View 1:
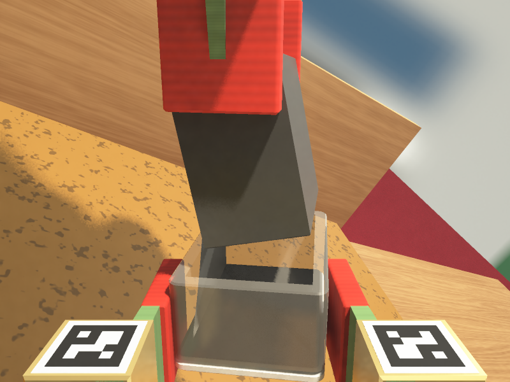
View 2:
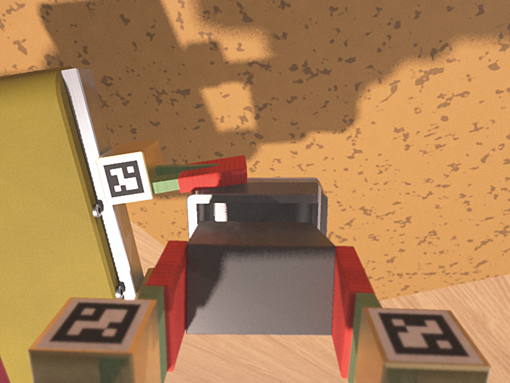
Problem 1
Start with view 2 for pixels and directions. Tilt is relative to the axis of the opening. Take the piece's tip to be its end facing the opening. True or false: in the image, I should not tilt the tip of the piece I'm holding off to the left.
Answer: True
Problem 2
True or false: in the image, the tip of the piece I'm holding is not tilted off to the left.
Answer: False
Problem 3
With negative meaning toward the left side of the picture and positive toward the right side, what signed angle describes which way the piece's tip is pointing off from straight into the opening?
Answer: -3°
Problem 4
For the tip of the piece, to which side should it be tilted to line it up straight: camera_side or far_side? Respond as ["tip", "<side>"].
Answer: ["tip", "camera_side"]
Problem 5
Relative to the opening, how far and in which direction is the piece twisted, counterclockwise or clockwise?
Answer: It's twisted 2° clockwise.
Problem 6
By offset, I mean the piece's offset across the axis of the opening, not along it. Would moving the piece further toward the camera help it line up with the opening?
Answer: Yes
